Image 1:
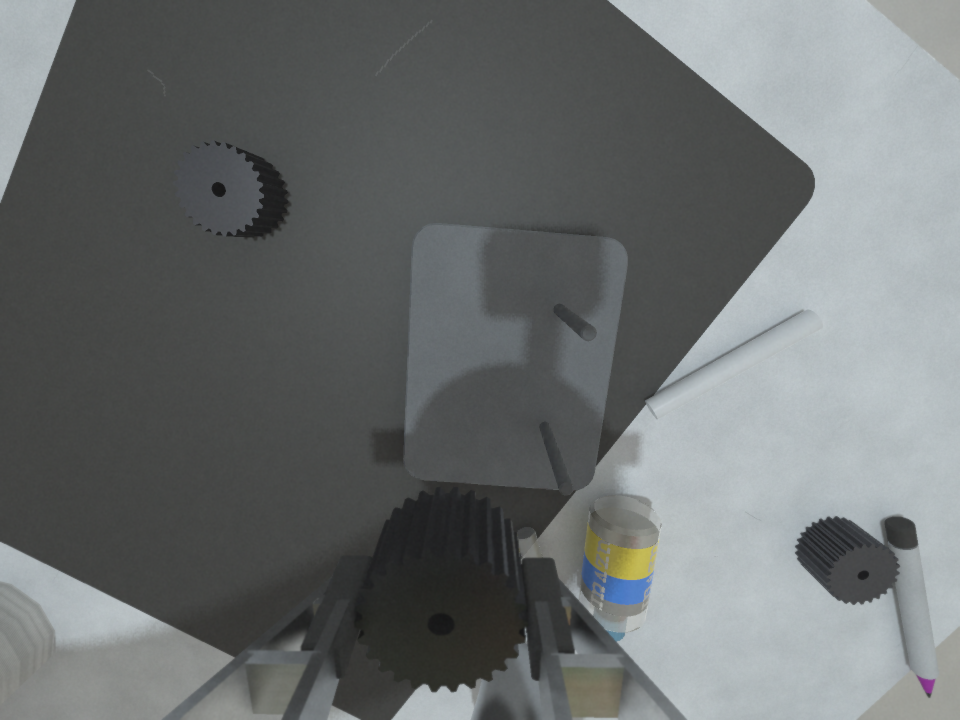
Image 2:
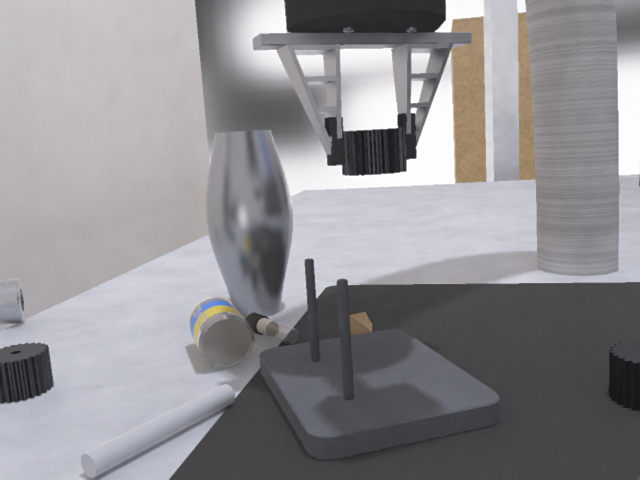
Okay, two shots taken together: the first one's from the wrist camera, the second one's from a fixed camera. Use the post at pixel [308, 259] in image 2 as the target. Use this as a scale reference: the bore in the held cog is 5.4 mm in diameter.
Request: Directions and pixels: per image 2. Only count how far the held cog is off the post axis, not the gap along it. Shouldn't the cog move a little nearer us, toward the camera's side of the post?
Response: Yes
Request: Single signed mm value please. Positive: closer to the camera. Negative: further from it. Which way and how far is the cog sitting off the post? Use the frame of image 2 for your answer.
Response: -6.6
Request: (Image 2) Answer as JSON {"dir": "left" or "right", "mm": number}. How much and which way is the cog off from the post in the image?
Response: {"dir": "right", "mm": 37.2}
